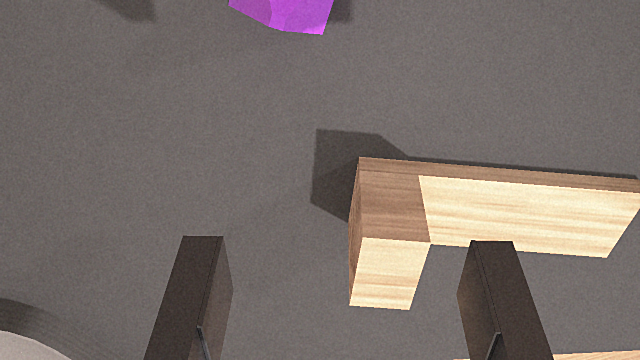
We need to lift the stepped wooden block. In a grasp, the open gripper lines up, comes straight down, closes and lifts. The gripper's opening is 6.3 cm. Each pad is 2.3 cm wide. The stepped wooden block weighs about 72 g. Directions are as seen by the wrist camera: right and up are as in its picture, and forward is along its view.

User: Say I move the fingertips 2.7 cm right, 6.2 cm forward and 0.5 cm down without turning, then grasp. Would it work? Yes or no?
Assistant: No
